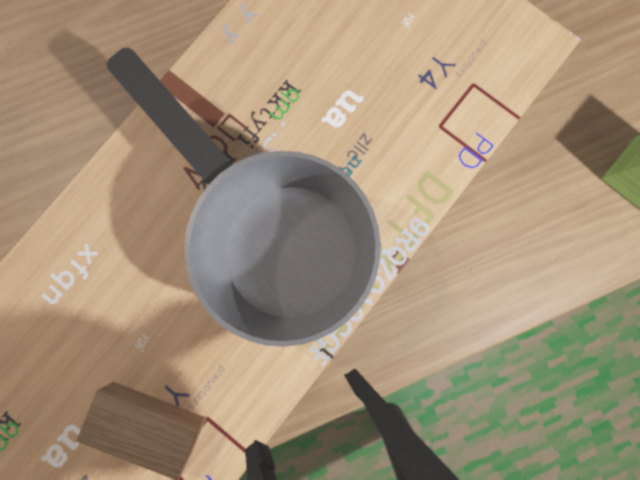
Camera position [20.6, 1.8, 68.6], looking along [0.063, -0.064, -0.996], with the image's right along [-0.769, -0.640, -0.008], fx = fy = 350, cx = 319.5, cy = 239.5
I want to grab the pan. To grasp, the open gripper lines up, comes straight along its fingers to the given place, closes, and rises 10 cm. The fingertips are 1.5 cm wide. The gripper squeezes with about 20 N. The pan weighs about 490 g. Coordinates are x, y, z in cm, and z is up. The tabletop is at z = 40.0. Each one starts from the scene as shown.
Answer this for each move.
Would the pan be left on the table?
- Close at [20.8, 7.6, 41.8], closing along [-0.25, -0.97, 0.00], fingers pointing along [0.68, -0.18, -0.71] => Yes
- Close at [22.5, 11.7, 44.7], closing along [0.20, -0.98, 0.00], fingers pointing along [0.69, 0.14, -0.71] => Yes
